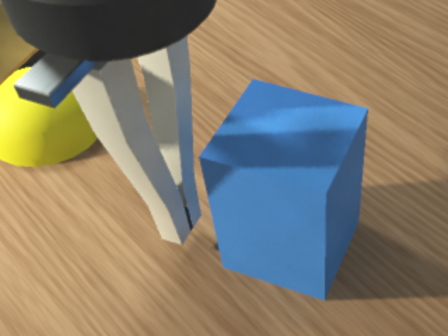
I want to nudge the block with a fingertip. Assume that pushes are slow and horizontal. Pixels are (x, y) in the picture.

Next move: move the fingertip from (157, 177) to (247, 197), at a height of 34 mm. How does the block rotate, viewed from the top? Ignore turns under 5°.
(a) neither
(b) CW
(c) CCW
a
